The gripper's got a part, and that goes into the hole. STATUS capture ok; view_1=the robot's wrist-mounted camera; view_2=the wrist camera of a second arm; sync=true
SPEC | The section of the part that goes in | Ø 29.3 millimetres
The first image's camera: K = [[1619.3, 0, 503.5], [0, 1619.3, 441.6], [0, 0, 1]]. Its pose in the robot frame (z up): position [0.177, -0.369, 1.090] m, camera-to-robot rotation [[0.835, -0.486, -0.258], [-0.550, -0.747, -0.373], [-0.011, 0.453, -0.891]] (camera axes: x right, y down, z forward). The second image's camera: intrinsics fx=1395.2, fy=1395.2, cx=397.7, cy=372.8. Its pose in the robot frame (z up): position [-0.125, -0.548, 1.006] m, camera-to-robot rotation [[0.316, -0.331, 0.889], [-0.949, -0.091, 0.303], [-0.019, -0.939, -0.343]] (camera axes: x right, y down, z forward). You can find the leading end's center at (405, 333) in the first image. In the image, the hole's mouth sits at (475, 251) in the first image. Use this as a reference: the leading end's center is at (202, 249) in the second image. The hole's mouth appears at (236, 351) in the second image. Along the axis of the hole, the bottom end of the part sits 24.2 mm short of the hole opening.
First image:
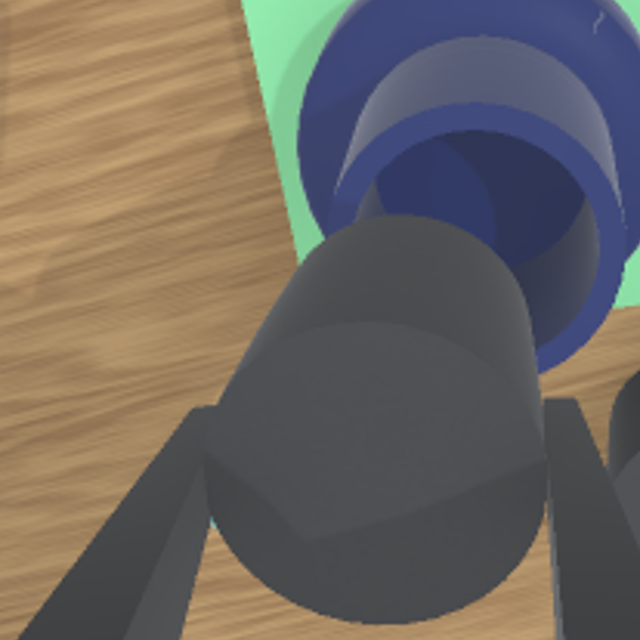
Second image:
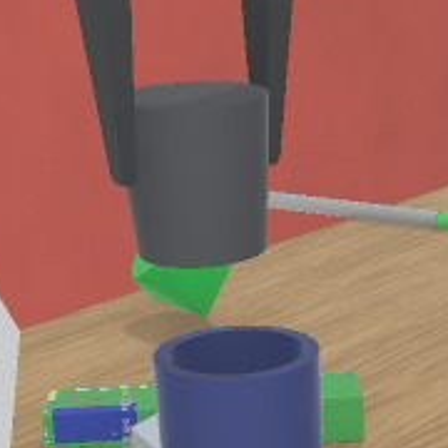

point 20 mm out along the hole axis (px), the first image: (470, 315)
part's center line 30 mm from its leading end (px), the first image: (377, 469)
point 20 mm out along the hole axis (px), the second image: (231, 262)
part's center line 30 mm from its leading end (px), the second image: (191, 105)
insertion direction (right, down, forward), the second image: [0.02, 0.94, 0.34]
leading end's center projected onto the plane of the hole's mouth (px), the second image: (210, 358)
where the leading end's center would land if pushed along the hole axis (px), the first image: (418, 254)
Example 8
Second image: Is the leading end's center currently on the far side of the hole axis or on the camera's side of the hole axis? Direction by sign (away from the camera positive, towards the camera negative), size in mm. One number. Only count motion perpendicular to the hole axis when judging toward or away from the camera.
-4
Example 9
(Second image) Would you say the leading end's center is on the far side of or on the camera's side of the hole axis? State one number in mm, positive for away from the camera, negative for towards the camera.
-4
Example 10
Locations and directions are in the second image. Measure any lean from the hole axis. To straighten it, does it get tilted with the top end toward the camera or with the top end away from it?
Top away
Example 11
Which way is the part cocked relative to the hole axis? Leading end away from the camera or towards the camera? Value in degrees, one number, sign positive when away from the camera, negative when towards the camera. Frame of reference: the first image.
-1
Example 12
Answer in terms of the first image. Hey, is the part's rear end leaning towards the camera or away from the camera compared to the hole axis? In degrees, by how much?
away, 1°
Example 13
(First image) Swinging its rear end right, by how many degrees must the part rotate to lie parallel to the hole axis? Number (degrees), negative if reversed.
1
